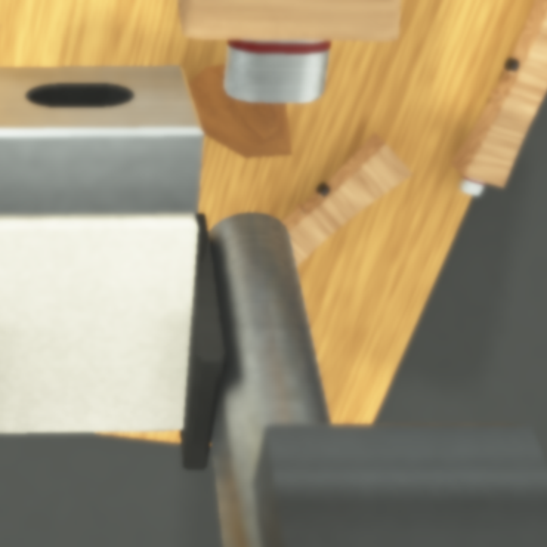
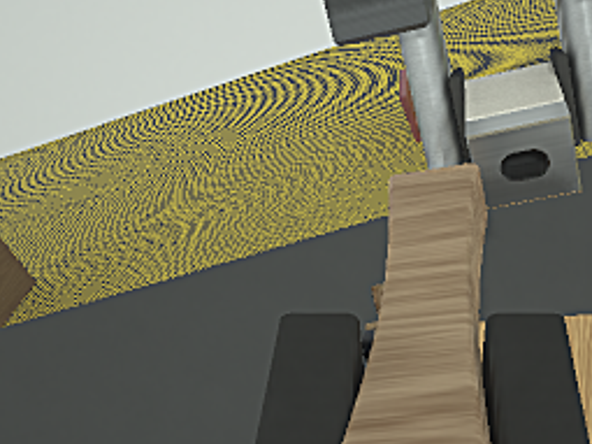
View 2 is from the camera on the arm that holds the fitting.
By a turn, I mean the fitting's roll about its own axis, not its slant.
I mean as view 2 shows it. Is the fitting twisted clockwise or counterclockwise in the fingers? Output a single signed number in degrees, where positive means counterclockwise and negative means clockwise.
11
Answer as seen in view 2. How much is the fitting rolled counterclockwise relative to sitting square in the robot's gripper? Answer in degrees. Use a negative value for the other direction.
11
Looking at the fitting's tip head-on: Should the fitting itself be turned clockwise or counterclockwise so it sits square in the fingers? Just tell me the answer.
counterclockwise
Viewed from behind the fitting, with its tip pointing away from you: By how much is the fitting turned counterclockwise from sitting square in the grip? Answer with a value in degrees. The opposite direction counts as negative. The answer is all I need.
11
